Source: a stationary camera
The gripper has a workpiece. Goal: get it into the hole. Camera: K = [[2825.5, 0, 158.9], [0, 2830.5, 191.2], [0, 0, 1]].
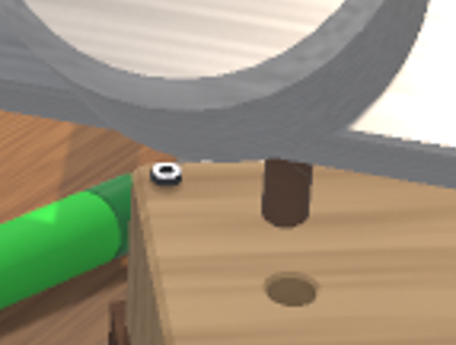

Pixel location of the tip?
(284, 217)
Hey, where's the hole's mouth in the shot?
(292, 288)
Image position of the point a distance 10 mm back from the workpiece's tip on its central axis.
(288, 167)
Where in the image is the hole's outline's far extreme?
(293, 274)
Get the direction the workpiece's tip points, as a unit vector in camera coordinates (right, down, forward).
[-0.04, 0.80, 0.60]
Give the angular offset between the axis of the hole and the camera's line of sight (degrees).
53.6
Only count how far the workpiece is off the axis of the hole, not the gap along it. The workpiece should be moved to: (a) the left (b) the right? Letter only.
b
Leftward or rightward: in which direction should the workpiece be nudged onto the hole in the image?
Rightward
